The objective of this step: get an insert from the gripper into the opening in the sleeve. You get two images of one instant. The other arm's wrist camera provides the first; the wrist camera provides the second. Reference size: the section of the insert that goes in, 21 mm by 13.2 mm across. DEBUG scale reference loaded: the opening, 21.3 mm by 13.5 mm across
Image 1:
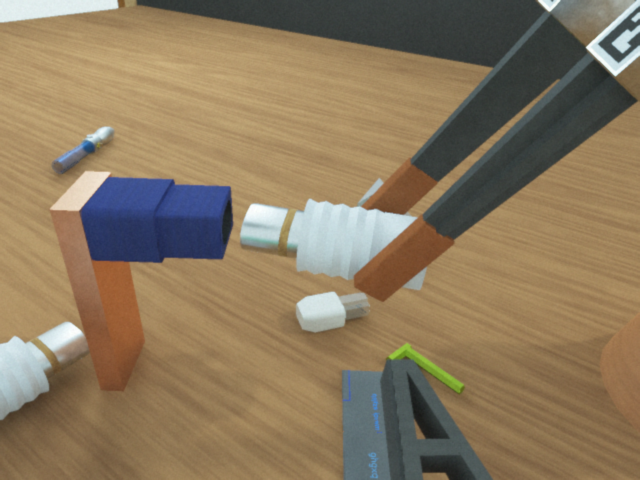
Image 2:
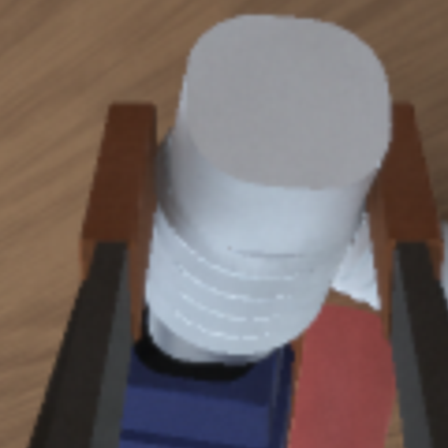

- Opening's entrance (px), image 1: (227, 221)
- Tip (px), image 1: (247, 226)
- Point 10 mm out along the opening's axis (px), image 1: (252, 222)
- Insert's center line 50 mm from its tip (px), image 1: (377, 247)
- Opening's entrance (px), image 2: (196, 339)
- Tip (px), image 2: (213, 324)
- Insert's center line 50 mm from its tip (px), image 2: (264, 171)
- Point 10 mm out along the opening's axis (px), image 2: (194, 316)
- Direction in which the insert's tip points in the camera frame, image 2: [-0.16, 0.54, 0.83]
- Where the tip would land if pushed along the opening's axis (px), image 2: (215, 344)
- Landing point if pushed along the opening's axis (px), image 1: (225, 225)

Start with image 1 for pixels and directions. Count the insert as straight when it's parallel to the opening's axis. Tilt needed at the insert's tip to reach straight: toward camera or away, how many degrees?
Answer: Toward, 6°

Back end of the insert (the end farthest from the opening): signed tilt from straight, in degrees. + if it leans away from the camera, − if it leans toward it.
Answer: -6°

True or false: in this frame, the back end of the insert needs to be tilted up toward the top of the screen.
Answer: True

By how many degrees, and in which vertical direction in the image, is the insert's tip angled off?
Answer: 7° up

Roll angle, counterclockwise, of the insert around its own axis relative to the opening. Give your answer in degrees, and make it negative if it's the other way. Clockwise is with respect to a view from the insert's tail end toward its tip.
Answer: 9

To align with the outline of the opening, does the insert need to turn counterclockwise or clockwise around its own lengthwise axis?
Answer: Clockwise

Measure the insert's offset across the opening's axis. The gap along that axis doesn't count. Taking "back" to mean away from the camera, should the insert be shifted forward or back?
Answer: back

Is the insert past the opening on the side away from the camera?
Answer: No

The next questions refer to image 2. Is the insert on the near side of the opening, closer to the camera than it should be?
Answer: Yes

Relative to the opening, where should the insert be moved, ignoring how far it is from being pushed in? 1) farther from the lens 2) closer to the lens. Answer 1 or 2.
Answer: 1
